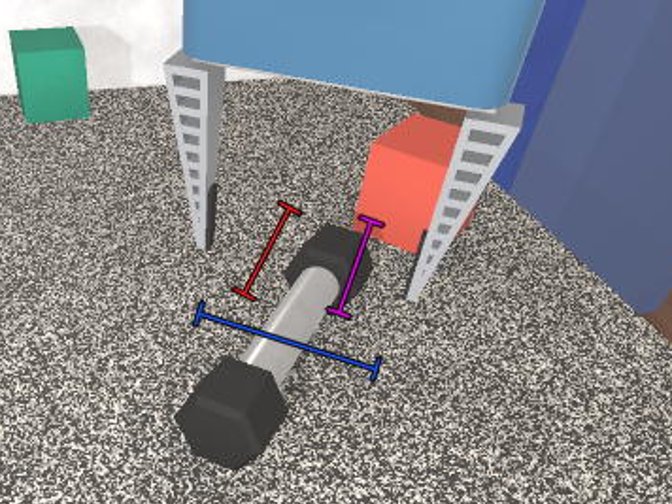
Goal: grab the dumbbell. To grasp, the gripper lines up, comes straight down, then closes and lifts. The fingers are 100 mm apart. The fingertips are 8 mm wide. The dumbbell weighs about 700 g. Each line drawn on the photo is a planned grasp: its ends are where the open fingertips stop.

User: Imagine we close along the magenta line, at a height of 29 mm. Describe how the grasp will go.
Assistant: It slips out of the fingers as they lift.
